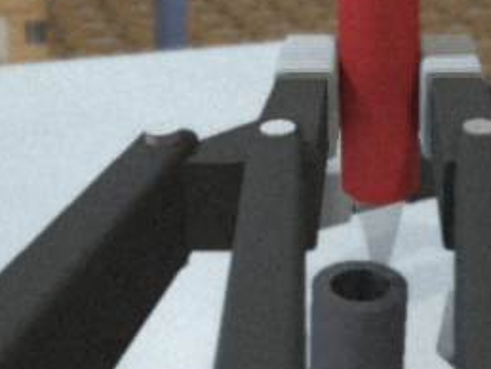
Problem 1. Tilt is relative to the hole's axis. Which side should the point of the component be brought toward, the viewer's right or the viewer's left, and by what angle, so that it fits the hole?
The viewer's left, 3°

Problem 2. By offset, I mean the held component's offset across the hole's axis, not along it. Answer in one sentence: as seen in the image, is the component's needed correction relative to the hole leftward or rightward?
Its needed correction is leftward.

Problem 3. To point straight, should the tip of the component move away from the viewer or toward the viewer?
toward

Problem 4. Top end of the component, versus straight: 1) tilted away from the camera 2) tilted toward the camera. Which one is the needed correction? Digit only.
1

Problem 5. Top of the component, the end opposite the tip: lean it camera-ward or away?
Away
